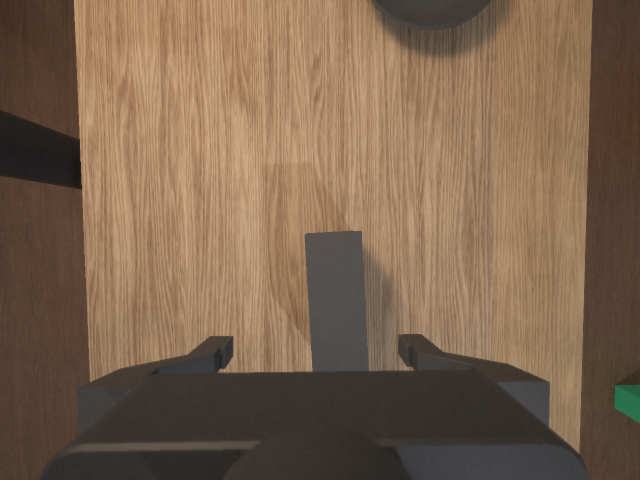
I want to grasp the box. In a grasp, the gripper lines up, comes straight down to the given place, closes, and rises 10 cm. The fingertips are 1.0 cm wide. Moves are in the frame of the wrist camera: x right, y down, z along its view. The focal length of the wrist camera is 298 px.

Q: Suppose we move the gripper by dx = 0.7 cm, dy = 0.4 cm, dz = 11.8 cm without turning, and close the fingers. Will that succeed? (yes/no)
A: yes
